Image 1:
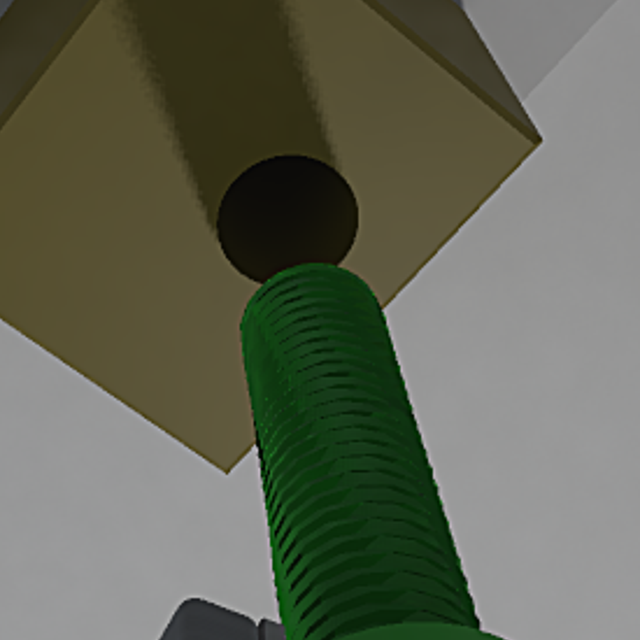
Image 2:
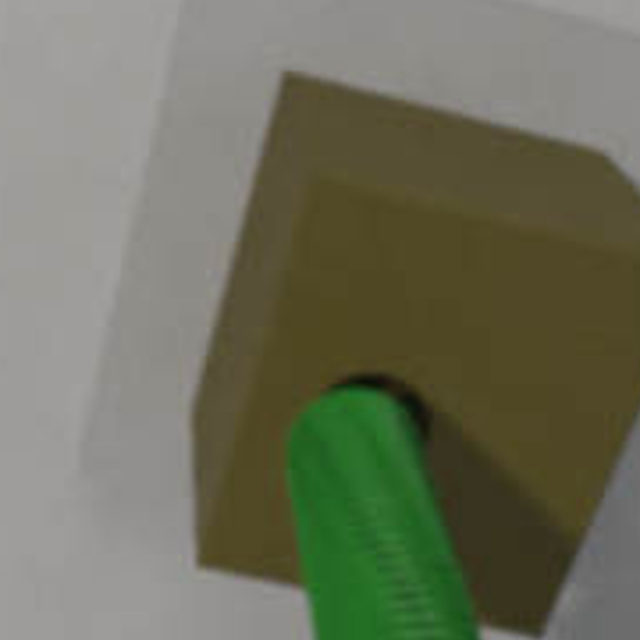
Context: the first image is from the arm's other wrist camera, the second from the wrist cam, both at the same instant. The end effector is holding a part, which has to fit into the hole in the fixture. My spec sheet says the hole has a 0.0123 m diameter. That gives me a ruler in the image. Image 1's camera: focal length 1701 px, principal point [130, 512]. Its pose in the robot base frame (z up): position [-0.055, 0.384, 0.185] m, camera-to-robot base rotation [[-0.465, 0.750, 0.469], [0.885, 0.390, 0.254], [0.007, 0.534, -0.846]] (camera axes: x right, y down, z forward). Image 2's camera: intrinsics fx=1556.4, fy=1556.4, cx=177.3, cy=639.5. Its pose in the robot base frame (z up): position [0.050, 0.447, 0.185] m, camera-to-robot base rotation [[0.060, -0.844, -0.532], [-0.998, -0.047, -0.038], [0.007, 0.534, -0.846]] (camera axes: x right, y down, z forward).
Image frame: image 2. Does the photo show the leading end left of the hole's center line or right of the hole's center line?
left

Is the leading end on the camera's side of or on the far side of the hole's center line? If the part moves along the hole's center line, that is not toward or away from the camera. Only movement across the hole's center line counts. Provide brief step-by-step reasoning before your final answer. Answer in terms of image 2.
Image 2: leading end at [350, 447], hole at [368, 432]
Image 1: leading end at [311, 326], hole at [287, 222]
Let g be the gap along the axis, d the offset away from image 2's camera, and s the offset to the right in image 2
s ≈ -1.9 mm
In image 2 it looks 0.9 mm out along the axis: 0.43 g + 0.9 d + 0.01 s = 0.9
In image 1 it looks 8.6 mm out along the axis: 0.39 g - 0.85 d - 0.35 s = 8.6
Solving: g = 11.1 mm, d = -4.3 mm
Final answer: camera's side
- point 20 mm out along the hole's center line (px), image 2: [394, 531]
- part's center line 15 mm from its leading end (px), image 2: [369, 527]
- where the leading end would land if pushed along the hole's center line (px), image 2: [339, 398]
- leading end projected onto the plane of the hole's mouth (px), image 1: [299, 270]
